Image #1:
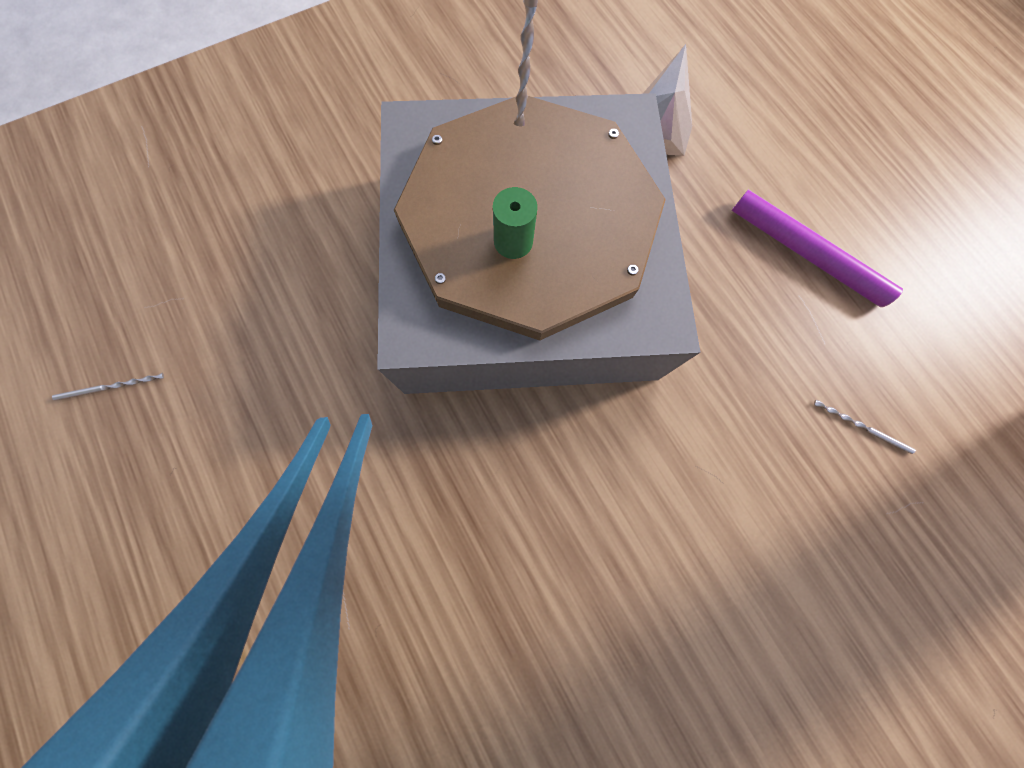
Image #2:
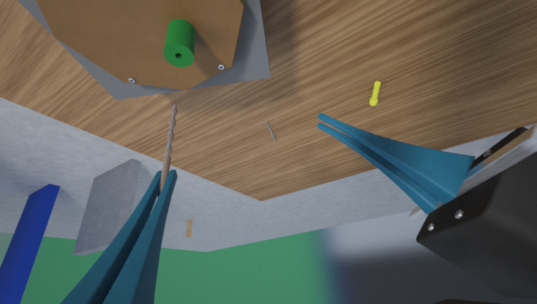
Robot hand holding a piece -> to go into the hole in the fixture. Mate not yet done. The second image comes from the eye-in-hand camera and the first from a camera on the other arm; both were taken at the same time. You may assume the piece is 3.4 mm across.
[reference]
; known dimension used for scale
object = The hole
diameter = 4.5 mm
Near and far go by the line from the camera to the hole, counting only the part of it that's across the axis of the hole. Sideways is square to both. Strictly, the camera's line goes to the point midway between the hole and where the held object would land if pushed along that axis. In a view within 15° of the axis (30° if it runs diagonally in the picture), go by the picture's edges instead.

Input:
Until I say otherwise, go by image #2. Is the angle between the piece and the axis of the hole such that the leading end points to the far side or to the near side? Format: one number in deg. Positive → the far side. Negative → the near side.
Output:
2.0

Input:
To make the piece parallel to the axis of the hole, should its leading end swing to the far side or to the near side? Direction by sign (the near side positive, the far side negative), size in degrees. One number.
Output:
2.0
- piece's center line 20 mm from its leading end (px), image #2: (170, 135)
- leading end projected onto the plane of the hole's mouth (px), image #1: (514, 210)

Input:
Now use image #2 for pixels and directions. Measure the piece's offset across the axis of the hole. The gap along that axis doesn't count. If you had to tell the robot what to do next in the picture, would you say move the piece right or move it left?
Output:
I'd say move it left.

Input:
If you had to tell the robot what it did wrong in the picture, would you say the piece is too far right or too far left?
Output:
I'd say it's too far right.
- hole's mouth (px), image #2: (178, 56)
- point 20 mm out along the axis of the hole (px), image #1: (516, 170)
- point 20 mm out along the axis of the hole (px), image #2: (175, 78)
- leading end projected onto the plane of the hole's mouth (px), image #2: (181, 55)
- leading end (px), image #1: (519, 124)
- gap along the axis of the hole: 41.2 mm
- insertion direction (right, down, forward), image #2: [-0.08, -0.87, 0.48]
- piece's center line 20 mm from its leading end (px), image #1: (525, 59)
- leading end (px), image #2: (175, 106)
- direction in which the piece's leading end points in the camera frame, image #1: [-0.06, 0.23, 0.97]
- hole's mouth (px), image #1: (515, 206)
